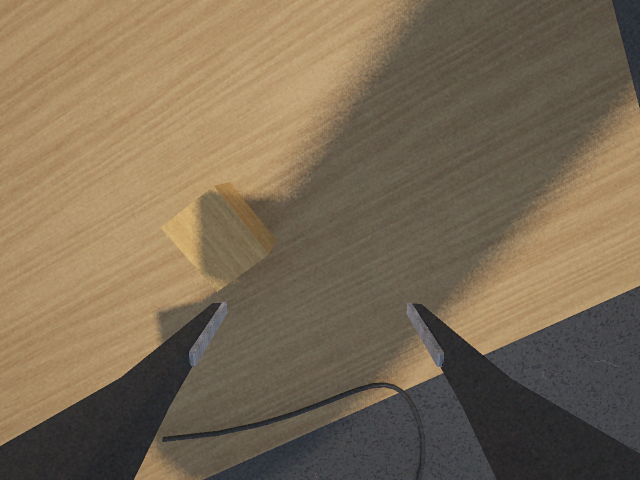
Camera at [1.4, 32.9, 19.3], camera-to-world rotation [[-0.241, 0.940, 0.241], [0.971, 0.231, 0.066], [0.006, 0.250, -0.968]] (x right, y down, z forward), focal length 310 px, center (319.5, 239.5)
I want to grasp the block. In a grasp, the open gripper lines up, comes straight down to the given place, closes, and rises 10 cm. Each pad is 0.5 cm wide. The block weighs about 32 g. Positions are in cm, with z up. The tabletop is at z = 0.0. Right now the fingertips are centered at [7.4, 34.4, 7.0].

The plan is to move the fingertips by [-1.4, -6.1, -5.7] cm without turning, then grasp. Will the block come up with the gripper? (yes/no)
yes
